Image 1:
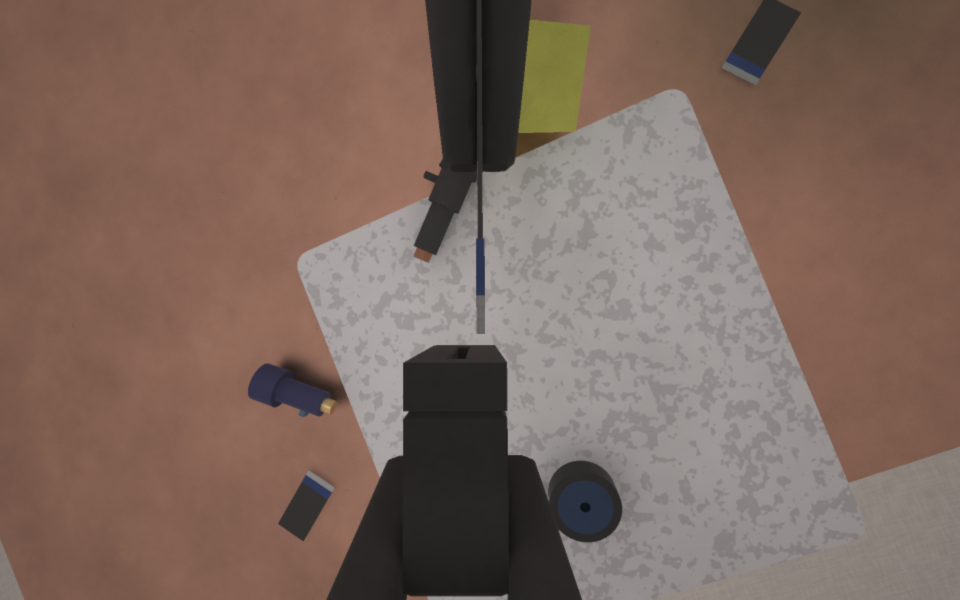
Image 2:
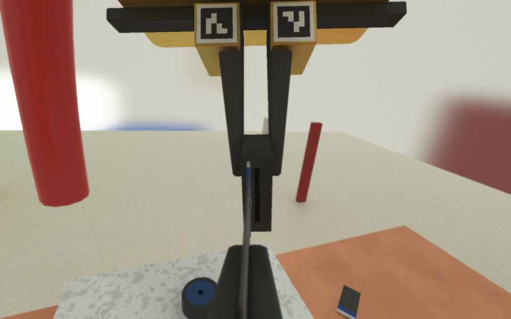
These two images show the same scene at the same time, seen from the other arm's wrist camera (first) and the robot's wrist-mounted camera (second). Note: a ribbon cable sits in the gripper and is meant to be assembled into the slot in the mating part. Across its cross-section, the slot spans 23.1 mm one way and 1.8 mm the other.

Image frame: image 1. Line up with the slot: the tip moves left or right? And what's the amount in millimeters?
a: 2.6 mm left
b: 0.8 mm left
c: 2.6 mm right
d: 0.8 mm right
a
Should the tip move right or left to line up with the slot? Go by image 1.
Left
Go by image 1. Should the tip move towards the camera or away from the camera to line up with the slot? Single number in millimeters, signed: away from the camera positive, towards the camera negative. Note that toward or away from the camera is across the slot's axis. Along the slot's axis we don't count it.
4.7
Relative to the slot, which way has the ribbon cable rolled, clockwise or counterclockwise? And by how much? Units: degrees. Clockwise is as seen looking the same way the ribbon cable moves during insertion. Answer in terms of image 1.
0°
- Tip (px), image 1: [480, 331]
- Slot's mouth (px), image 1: [461, 351]
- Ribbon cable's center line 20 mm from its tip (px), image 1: [479, 179]
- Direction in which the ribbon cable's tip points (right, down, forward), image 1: [0.00, 1.00, -0.04]
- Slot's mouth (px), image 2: [257, 197]
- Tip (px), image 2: [249, 190]
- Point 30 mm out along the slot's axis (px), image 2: [258, 267]
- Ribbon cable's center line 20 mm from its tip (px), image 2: [247, 232]
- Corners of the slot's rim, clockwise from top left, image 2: [254, 169], [259, 169], [259, 222], [255, 222]
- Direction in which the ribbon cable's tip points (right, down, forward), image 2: [0.01, -0.43, 0.90]
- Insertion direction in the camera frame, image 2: [0.01, -0.43, 0.90]
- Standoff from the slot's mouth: 2.9 mm
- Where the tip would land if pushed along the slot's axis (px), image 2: [249, 186]
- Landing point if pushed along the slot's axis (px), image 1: [480, 354]
